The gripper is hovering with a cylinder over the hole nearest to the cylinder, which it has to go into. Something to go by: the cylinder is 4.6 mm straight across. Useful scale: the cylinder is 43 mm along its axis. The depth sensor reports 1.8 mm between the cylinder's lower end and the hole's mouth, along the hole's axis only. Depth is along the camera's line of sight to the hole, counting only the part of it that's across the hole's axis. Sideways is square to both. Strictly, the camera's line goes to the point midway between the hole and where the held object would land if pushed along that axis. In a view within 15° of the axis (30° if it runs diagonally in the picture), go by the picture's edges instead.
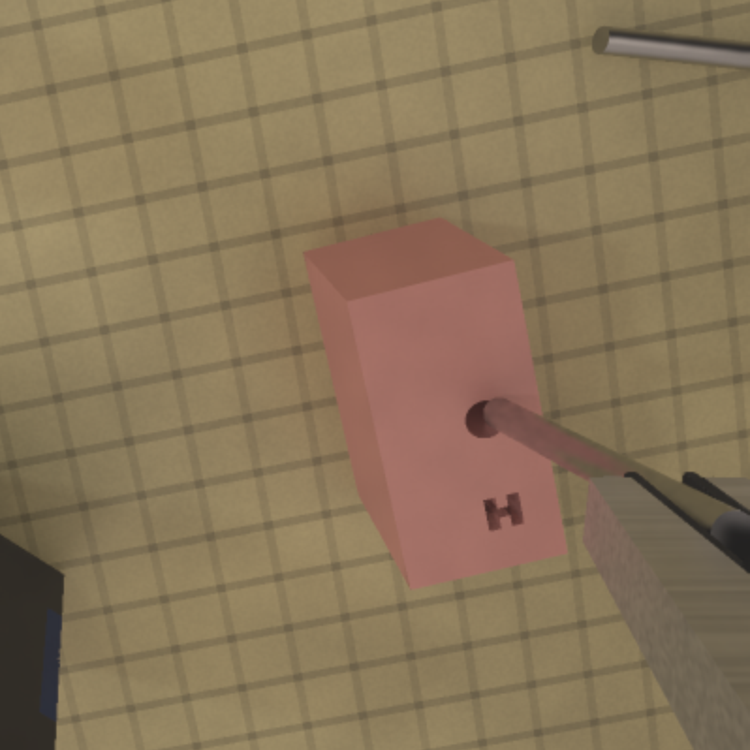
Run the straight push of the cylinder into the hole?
Not yet. Tilt the cylinder's back end 10 degrees left and 7 degrees away from the camera, pivoting on its tip. Shift the cylinder 2.0 mm left and 0.6 mm away from the camera. Then slide it straight in.
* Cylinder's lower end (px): [499, 413]
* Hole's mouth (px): [485, 419]
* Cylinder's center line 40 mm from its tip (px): [707, 521]
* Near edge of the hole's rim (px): [472, 405]
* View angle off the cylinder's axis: 30 degrees
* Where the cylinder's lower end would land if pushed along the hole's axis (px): [493, 407]
